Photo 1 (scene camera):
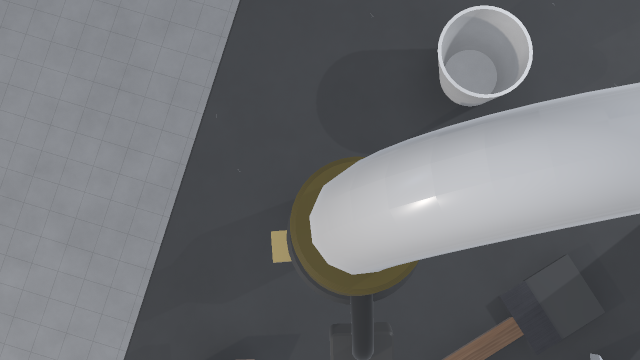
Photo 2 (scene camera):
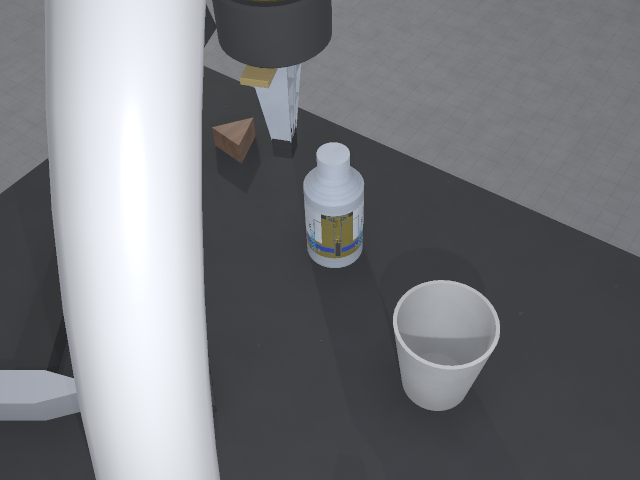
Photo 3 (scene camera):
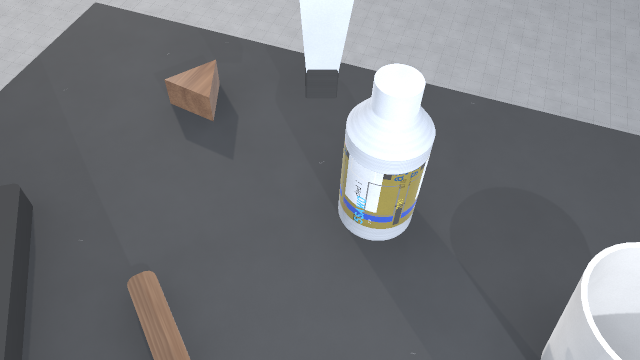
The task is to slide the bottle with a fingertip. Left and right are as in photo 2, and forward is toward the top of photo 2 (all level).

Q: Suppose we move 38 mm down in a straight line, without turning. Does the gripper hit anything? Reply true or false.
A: false
